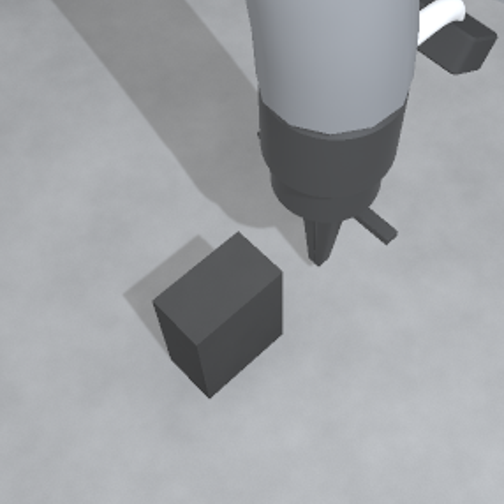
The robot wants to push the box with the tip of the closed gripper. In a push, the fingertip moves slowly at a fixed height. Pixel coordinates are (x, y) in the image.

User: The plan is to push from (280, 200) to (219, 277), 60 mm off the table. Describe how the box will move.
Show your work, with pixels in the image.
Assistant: In the image, it goes mostly down.
The center of mass is at (223, 318). Projected to the push's height, it's at (221, 304).
The push's line passes left of the center of mass.
Pushing down, left of the center of mass, turns it counterclockwise.
Answer: It slides, and turns counterclockwise by about 10° (seen from above).
